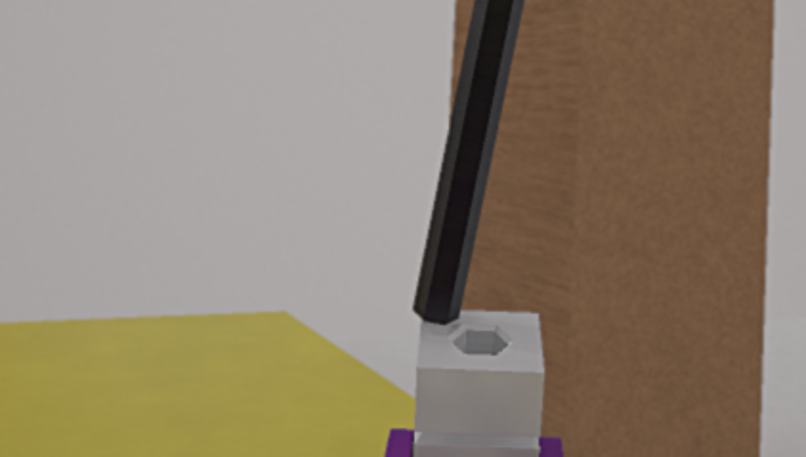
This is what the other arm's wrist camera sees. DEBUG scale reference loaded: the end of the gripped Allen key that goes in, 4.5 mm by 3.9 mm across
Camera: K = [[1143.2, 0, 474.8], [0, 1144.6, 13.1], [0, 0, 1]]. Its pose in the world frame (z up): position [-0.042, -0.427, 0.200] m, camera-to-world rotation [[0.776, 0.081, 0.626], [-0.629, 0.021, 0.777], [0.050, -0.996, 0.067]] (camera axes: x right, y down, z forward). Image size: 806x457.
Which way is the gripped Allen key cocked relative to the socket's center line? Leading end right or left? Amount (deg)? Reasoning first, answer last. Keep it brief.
Leading end at (435, 316)
20 mm back along its center line: (476, 113)
If it were straight, that would be at (443, 117)
The difference has a component of 33.1 px right
At about 10.9 px/mm, that's 33.1 / 10.9 = 3.0 mm
Its tail end leans asin(3.0 / 20) = 9° that way, so its leading end points left
So: Left, 9°

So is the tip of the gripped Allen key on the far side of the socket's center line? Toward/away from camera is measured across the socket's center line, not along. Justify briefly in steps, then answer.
Leading end at (435, 316), socket at (480, 339)
Gap along the axis ≈ 0.5 mm
Pushed straight in, it lands at (434, 321)
Its miss has a component of 15.4 px away from the camera
Scale that way ≈ 5.5 px/mm
Offset = 15.4 / 5.5 = 2.8 mm
So: Yes

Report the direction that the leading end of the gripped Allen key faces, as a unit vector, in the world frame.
[0.00, 0.23, -0.97]

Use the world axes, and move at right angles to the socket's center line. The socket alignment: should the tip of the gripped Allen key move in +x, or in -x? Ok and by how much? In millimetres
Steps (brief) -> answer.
Move right ≈ 4.3 mm, along [0.78, -0.63, 0.00]
Move away from the camera ≈ -2.8 mm, along [0.59, 0.74, 0.31]
x: 4.3 × 0.78 + -2.8 × 0.59 = 1.7 mm
So: +x, 1.7 mm

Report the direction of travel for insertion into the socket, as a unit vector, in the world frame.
[0.20, 0.24, -0.95]

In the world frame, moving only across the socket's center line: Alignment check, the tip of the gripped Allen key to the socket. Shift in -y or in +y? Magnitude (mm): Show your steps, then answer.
Move right ≈ 4.3 mm, along [0.78, -0.63, 0.00]
Move away from the camera ≈ -2.8 mm, along [0.59, 0.74, 0.31]
y: 4.3 × -0.63 + -2.8 × 0.74 = -4.8 mm
So: -y, 4.8 mm

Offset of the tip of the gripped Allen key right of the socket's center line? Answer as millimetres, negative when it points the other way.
-4.3

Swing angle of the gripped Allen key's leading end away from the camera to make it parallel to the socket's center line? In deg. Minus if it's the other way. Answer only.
8

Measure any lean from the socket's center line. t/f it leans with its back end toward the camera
false

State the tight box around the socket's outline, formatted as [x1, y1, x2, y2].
[453, 326, 507, 352]

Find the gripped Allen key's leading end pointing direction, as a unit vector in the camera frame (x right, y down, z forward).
[-0.20, 0.97, 0.11]

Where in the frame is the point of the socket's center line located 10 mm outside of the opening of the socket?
(485, 239)

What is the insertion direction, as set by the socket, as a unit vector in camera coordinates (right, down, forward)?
[-0.04, 0.97, 0.25]
